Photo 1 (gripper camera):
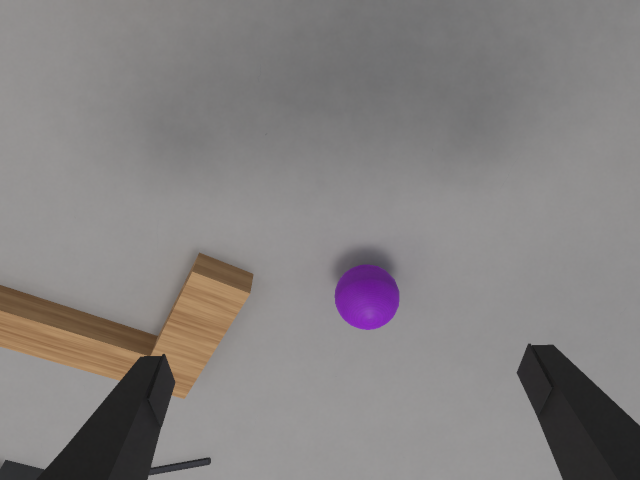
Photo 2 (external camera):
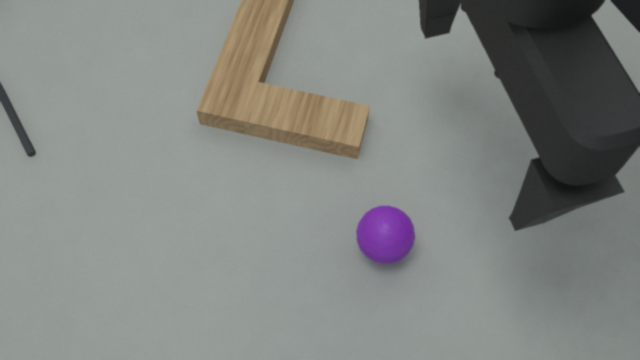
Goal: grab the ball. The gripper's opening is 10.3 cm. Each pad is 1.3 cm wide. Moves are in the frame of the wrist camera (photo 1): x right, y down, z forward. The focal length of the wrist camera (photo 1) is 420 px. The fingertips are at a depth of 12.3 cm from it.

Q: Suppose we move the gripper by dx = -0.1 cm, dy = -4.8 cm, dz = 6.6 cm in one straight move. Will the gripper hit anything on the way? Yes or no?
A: No

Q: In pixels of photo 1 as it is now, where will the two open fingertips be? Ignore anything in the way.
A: [220, 217] and [448, 210]

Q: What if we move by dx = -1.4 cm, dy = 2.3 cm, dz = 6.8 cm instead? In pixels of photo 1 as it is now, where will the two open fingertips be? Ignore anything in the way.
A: [193, 373] and [419, 367]
